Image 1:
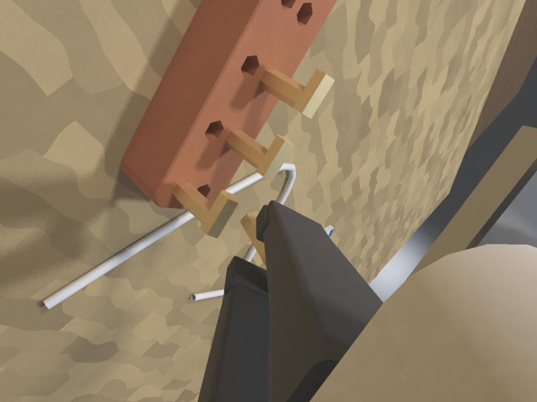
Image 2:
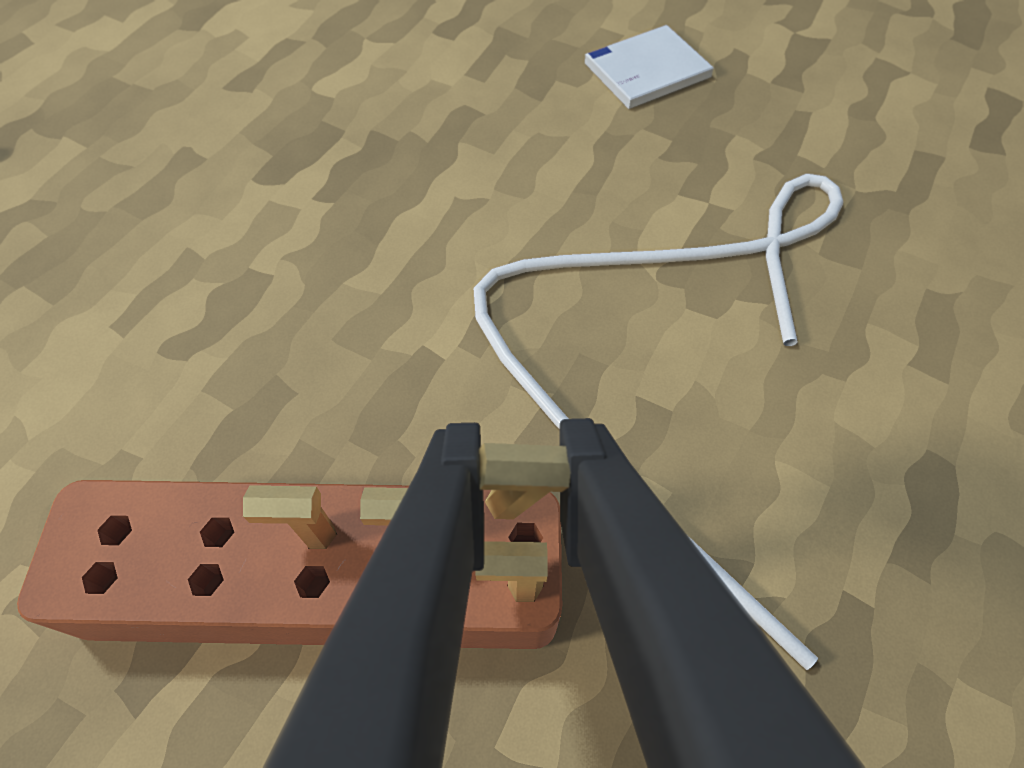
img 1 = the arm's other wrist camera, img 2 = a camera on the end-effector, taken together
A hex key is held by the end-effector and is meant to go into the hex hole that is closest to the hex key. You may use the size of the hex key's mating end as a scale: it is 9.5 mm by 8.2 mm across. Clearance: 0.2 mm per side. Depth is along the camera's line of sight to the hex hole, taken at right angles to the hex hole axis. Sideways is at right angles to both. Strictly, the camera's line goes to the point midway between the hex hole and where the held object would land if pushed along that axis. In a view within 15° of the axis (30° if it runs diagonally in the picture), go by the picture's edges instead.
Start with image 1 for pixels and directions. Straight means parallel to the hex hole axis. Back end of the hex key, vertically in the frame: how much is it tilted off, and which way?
16°, down

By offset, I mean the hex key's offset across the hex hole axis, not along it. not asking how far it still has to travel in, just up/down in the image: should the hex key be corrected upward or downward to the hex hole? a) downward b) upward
a

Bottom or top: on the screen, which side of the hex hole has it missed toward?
top

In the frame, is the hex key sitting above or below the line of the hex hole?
Above

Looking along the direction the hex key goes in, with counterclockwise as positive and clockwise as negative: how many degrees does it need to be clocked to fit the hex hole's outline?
-3°

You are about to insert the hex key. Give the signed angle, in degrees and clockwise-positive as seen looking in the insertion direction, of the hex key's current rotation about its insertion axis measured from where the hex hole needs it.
-3°
